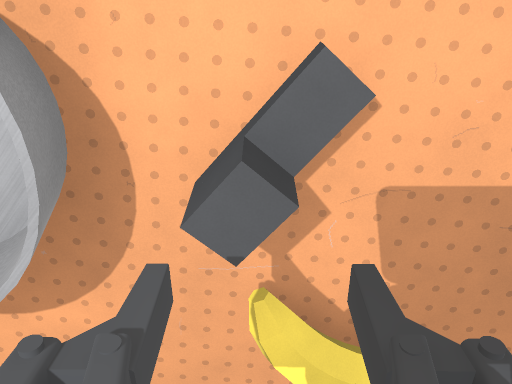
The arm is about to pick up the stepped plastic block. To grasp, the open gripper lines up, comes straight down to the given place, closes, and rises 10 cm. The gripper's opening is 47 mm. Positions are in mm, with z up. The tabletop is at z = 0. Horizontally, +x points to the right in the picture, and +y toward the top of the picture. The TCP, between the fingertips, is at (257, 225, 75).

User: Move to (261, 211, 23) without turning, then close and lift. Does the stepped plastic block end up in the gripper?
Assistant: No.
